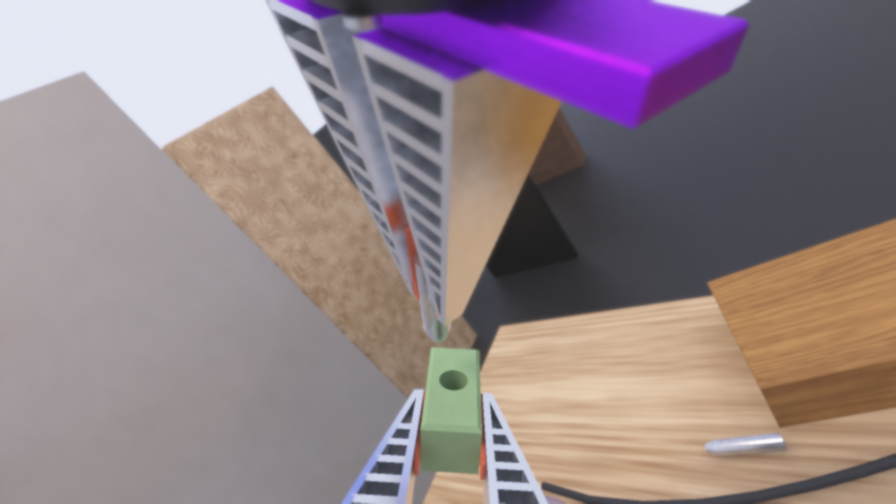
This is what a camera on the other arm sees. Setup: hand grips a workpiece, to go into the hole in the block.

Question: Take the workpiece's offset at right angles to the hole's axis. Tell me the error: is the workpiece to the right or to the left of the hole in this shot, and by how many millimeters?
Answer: To the left, 6 millimeters
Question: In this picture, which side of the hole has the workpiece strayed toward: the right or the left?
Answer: It has strayed toward the left.
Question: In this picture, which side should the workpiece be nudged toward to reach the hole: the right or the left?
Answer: It should be nudged toward the right.
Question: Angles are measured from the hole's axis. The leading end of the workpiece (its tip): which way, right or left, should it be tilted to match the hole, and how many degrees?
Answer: Left, 4°
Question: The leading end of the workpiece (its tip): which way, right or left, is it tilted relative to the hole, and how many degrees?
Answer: Right, 4°
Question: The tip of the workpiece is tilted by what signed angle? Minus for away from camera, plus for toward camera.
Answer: -20°
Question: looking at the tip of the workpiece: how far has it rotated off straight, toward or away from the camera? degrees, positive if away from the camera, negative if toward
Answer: +20°
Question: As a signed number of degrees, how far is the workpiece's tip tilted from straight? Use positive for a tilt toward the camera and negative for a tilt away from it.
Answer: -20°
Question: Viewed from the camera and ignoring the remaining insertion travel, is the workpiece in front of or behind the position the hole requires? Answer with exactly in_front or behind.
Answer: behind
